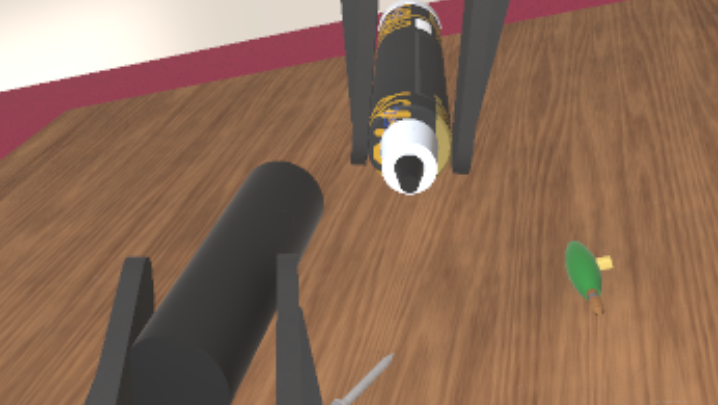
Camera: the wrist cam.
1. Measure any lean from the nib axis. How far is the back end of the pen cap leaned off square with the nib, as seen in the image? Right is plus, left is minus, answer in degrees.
-8°

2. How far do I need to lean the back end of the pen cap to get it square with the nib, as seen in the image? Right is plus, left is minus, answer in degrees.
8°

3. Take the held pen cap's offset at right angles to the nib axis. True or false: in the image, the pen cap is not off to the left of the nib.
False

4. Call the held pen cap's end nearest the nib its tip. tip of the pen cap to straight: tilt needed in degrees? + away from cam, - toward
+4°

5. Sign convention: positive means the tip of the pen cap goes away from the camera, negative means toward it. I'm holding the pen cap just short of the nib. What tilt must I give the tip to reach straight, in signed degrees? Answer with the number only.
4

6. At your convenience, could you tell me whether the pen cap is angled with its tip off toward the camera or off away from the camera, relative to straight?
Toward
